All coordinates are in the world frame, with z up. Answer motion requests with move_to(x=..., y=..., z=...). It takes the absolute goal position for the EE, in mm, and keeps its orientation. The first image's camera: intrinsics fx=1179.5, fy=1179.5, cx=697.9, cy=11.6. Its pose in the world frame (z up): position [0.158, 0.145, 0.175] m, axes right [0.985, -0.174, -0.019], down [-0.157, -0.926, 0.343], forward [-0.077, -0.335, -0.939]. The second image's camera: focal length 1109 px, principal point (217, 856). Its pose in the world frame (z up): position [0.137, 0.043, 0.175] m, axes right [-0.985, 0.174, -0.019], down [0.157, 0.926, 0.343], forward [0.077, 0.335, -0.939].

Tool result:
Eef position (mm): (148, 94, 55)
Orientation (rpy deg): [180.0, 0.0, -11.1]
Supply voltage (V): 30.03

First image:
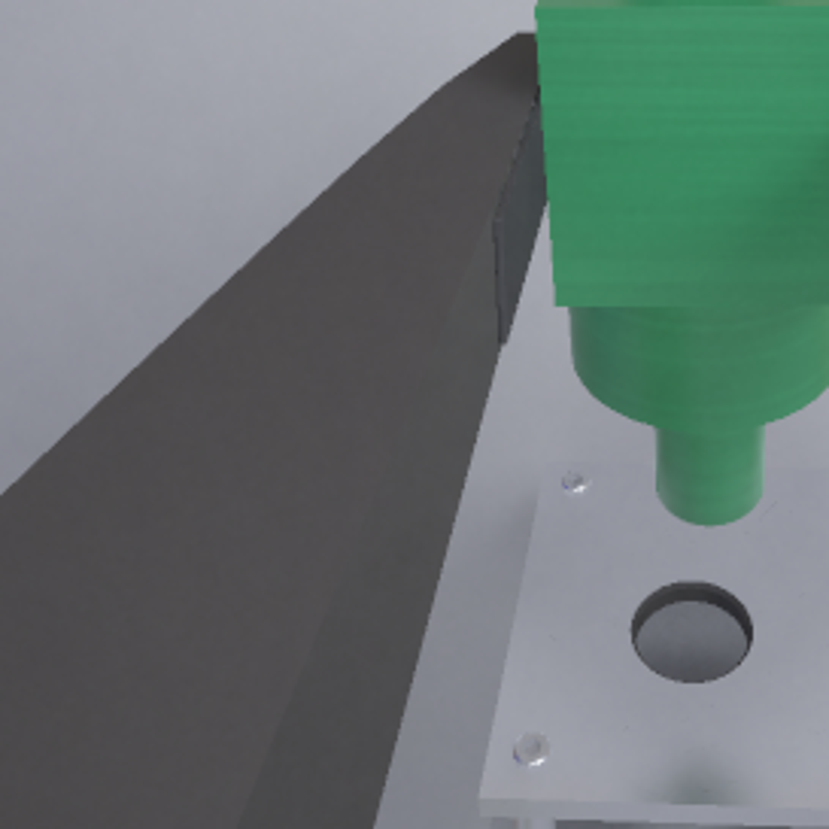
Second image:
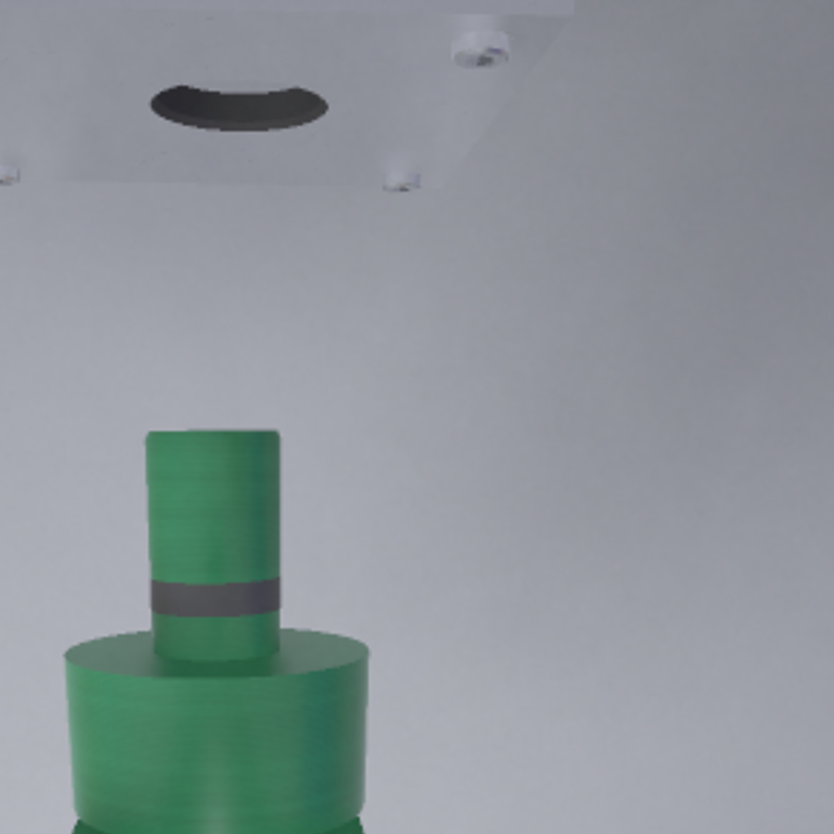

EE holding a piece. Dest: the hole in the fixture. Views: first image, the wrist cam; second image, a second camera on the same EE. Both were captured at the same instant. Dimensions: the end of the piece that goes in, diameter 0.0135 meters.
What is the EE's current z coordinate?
55 mm

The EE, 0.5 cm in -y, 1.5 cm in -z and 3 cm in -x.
move_to(x=118, y=89, z=40)
